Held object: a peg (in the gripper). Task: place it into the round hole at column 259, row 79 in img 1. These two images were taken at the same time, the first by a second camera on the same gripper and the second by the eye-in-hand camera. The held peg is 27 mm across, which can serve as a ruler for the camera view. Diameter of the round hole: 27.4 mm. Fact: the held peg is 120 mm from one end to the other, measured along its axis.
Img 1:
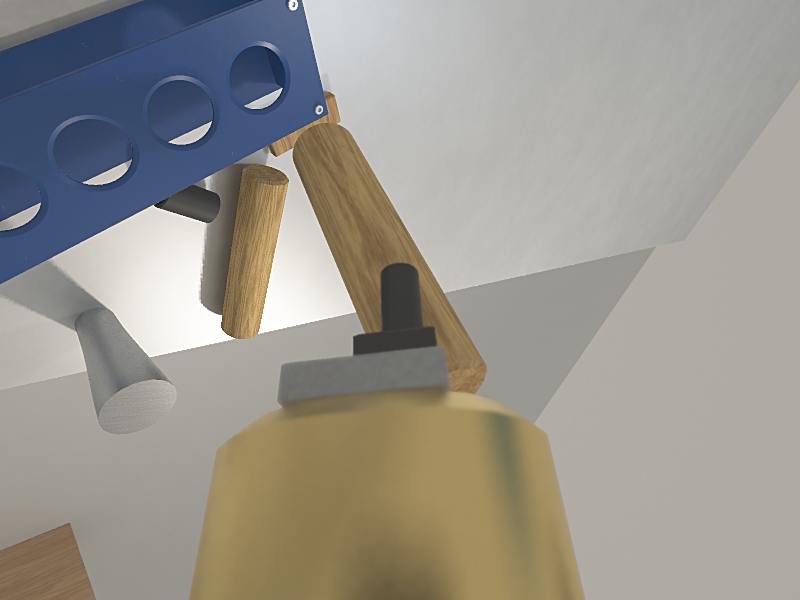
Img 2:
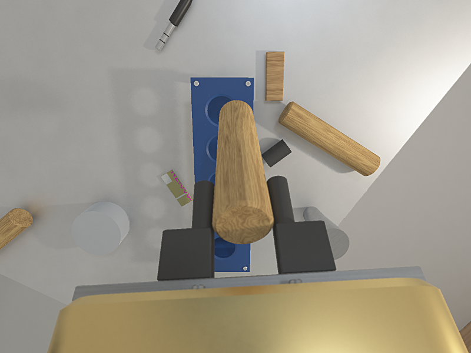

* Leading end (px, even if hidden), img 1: [323, 150]
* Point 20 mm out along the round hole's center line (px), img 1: [282, 95]
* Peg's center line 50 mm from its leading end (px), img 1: [361, 227]
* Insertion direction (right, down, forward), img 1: [-0.64, -0.57, 0.51]
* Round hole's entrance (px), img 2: [221, 110]
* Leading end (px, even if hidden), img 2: [236, 115]
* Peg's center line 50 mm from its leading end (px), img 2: [238, 146]
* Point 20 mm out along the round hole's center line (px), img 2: [220, 112]
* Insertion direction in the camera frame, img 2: [0.00, -0.29, 0.96]
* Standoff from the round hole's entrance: 47.8 mm
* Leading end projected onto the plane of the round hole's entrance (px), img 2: [236, 112]
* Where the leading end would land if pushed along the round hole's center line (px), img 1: [267, 109]
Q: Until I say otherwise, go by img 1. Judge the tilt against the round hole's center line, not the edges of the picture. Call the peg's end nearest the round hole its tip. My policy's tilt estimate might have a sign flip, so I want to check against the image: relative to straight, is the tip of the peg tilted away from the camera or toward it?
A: The tip is tilted away from the camera.
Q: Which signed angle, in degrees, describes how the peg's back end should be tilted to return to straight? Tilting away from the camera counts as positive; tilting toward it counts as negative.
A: +10°
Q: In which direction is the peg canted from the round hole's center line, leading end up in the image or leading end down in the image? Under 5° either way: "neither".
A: Up
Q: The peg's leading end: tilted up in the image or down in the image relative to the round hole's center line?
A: Up
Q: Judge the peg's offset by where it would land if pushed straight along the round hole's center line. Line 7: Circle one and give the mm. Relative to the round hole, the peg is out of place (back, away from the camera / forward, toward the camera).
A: Back, away from the camera, 10.5 mm
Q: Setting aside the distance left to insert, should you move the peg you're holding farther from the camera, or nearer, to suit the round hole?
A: Nearer
